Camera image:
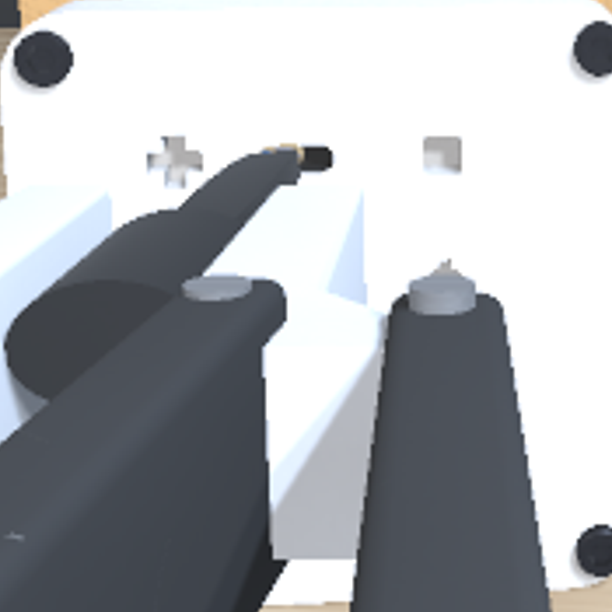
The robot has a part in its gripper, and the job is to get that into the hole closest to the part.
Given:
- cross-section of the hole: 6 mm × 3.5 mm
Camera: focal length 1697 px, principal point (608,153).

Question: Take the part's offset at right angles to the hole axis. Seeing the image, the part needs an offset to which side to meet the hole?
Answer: The right

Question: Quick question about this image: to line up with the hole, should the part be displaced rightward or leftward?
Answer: It should be displaced rightward.

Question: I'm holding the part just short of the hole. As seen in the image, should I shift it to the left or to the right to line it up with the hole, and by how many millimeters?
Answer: To the right, 2.8 mm

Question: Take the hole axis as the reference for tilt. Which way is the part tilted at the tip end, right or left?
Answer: Right

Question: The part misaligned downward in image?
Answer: No
